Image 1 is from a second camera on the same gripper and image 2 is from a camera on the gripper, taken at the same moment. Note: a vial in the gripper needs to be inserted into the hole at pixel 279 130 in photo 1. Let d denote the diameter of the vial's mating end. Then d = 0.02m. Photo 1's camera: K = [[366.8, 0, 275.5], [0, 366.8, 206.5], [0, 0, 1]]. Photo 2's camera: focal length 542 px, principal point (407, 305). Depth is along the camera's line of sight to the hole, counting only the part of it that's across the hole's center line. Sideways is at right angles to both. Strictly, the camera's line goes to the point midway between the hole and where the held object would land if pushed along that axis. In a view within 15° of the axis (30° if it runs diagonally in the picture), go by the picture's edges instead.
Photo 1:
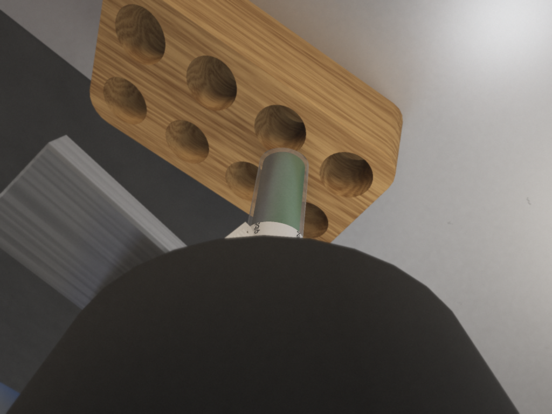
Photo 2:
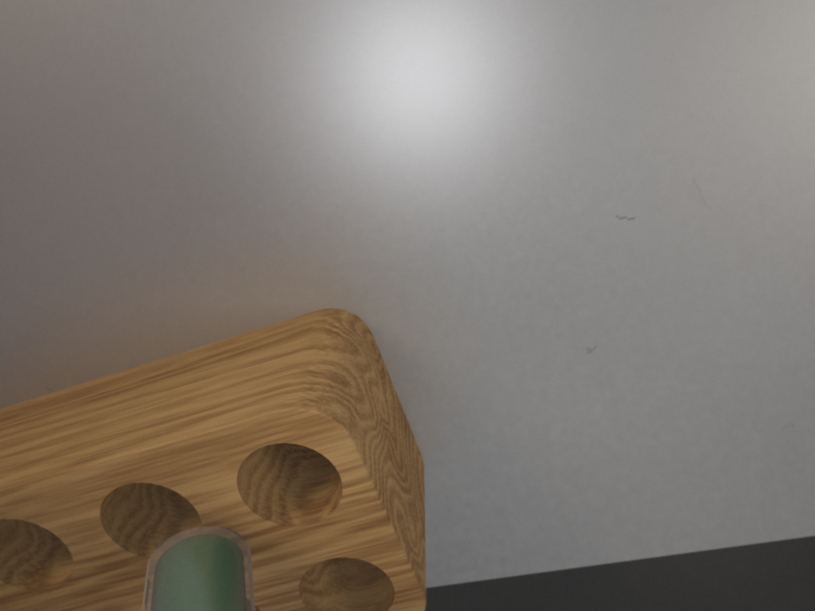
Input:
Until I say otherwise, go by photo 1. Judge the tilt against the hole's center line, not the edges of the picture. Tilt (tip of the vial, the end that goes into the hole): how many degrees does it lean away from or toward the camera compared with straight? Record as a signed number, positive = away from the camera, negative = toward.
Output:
-9°
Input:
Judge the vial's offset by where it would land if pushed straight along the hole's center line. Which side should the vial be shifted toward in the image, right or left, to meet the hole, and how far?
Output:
Left, 8.5 mm
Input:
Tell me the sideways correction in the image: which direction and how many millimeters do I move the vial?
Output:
Left, 8.5 mm
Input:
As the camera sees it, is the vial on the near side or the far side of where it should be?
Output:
the far side
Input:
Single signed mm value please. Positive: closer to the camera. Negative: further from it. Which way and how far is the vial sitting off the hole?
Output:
-9.0
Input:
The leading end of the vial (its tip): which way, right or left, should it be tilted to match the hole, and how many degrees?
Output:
Right, 17°
